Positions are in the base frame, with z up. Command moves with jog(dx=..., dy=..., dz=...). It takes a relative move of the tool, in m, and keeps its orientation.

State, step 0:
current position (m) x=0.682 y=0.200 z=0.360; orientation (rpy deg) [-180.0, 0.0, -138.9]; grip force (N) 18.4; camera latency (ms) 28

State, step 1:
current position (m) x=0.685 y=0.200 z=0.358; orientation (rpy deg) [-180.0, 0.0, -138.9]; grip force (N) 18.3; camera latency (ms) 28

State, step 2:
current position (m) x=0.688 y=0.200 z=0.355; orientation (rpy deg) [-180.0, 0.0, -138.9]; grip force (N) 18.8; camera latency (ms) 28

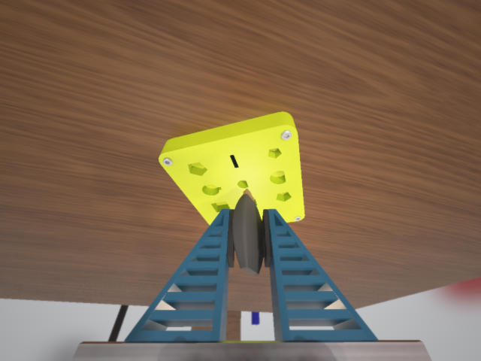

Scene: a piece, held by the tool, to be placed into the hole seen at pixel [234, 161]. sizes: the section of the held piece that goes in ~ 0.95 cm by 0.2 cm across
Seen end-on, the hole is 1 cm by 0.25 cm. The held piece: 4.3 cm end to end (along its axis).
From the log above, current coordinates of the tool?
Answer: x=0.688 y=0.200 z=0.355
